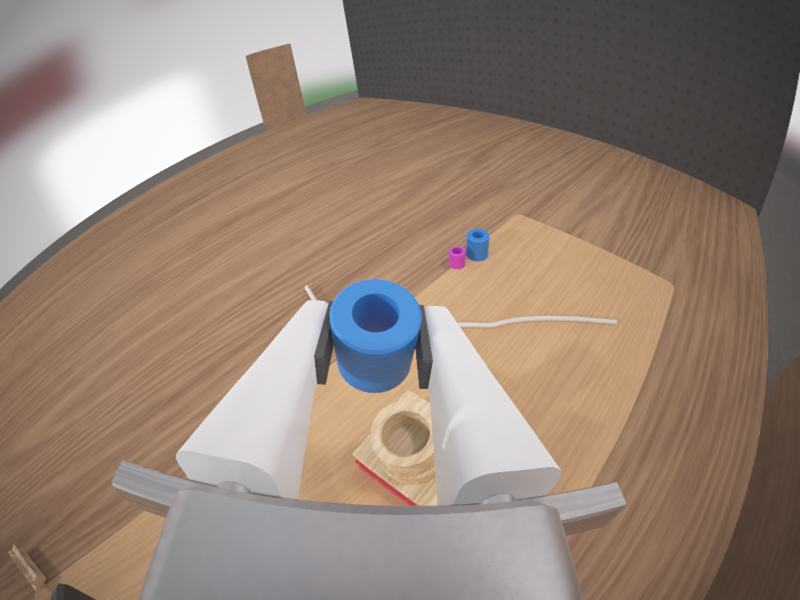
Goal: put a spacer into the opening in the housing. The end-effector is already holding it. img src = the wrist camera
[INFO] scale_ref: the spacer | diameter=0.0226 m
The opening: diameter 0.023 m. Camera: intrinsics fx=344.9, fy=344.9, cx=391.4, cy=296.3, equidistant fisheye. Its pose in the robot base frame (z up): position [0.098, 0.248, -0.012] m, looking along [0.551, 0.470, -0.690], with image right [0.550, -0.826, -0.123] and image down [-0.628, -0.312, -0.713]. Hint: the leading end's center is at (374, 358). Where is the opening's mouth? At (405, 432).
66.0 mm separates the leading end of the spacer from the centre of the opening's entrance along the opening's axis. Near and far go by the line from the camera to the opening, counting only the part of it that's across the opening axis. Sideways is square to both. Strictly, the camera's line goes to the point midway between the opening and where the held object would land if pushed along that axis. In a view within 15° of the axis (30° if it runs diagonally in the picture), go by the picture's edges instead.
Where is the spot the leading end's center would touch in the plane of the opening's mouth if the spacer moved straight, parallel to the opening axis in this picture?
(405, 432)
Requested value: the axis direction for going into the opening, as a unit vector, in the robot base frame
[0.08, -0.01, -1.00]
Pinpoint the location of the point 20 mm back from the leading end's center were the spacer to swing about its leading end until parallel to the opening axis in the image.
(357, 317)
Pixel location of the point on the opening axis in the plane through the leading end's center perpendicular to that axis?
(374, 358)
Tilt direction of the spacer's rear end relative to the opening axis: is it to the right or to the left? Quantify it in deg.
Right, 11°
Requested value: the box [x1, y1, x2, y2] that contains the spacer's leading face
[337, 327, 411, 393]
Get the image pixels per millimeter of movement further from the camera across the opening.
2.0
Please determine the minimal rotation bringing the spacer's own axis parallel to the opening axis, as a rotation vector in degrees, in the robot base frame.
[-13, -4, -1]
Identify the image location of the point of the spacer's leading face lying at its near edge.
(386, 391)
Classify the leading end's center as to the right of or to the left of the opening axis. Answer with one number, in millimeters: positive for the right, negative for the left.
0
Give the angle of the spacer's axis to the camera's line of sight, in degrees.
28°
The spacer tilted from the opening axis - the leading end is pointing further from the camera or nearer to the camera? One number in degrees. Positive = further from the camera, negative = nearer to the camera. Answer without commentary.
+9
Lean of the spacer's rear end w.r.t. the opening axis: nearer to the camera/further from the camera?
Nearer
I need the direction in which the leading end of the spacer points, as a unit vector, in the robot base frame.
[0.01, 0.22, -0.97]
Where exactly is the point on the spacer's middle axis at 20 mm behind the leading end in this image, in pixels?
(375, 321)
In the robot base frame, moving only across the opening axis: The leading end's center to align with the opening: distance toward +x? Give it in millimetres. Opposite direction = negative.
0
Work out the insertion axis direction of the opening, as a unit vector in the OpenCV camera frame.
[0.17, 0.66, 0.73]
